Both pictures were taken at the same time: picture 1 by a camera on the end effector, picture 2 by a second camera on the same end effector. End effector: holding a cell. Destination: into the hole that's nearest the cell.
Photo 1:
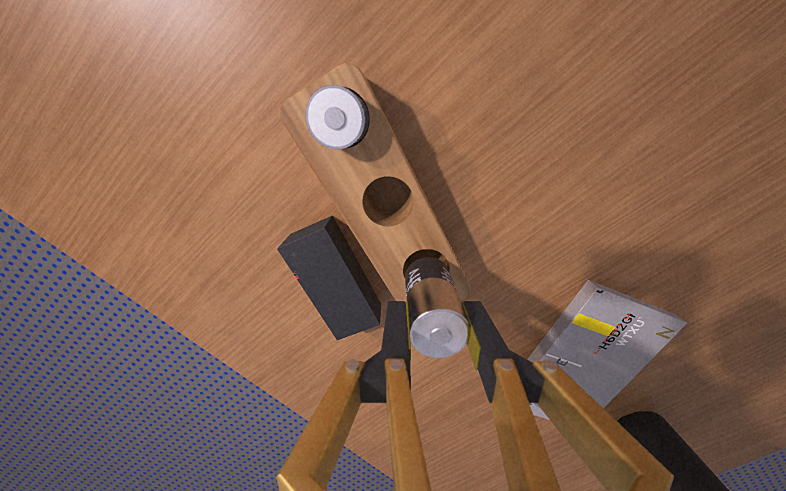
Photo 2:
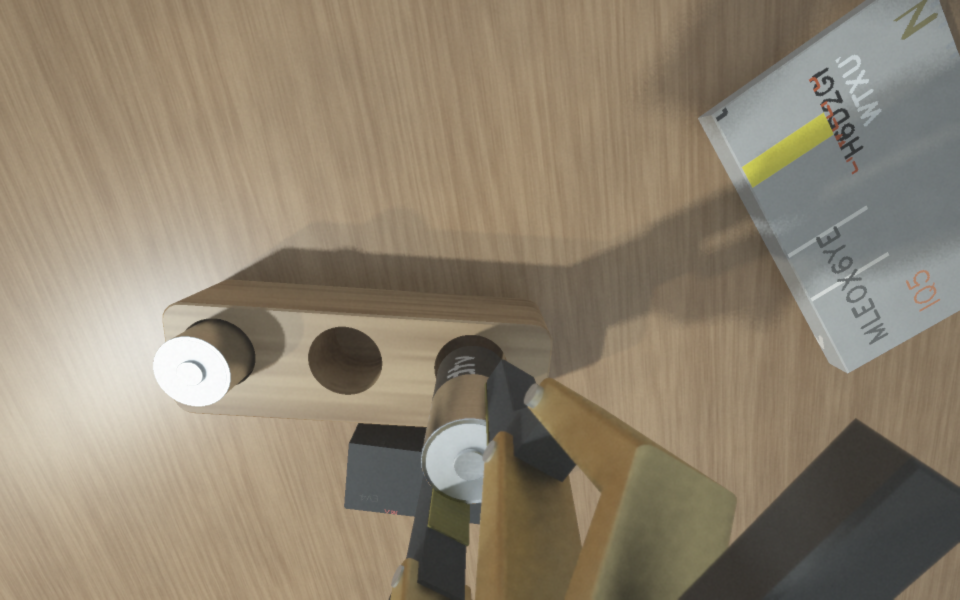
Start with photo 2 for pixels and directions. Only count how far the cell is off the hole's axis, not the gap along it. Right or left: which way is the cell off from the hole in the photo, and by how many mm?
Right, 0.7 mm
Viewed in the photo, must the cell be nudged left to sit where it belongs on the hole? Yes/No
Yes
